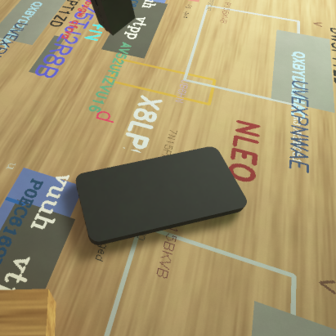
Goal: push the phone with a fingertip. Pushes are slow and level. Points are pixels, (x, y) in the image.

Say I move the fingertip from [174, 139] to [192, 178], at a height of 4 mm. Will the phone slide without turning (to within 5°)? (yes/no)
no
